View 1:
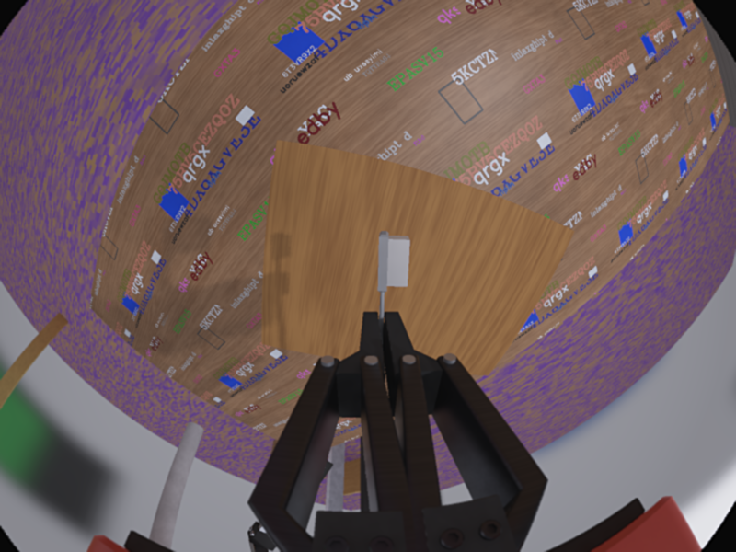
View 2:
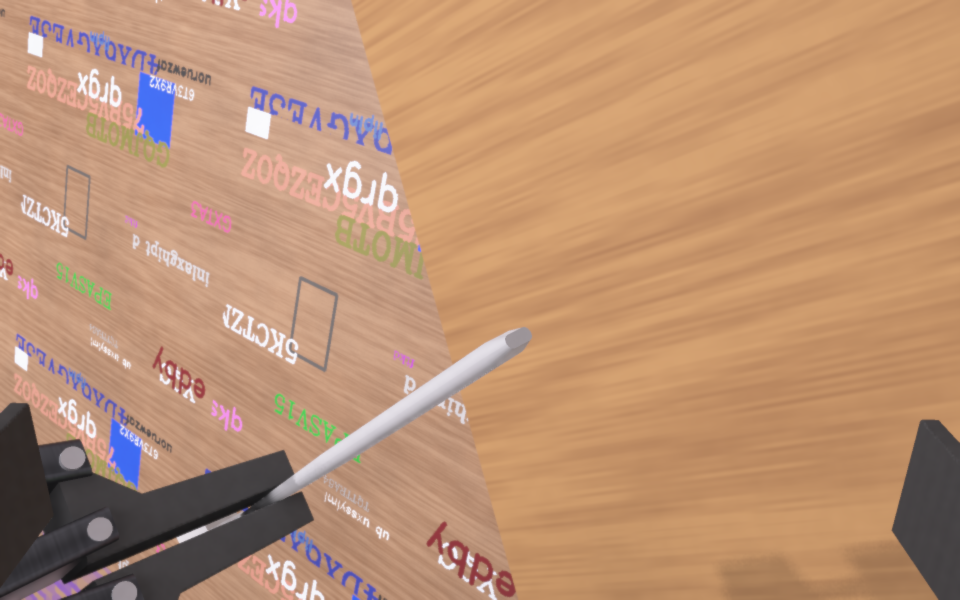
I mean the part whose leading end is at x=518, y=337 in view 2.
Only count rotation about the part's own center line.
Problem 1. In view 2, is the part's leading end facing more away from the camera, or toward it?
Toward

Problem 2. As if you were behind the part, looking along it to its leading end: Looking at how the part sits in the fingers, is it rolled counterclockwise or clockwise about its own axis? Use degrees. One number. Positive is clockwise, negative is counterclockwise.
+6
